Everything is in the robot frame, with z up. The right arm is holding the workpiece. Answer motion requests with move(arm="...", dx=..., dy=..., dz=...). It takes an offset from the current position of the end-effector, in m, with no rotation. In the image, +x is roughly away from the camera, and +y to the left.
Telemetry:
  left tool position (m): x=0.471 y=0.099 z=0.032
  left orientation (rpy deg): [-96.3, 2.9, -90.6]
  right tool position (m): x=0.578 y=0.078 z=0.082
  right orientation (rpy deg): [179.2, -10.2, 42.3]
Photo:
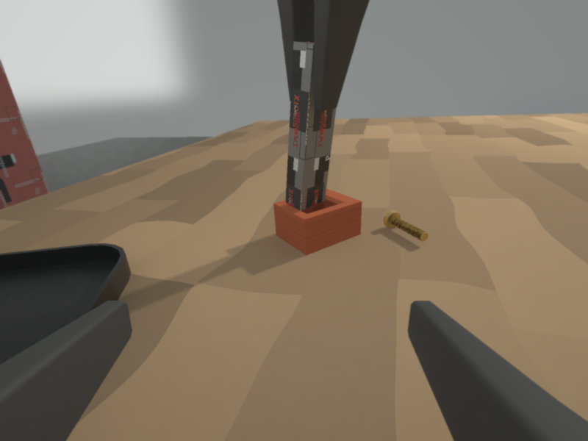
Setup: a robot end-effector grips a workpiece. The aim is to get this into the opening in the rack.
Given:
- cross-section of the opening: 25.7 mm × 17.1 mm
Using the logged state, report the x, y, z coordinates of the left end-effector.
x=0.471 y=0.099 z=0.032
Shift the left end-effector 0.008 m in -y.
move(arm="left", dx=0.000, dy=-0.008, dz=0.000)
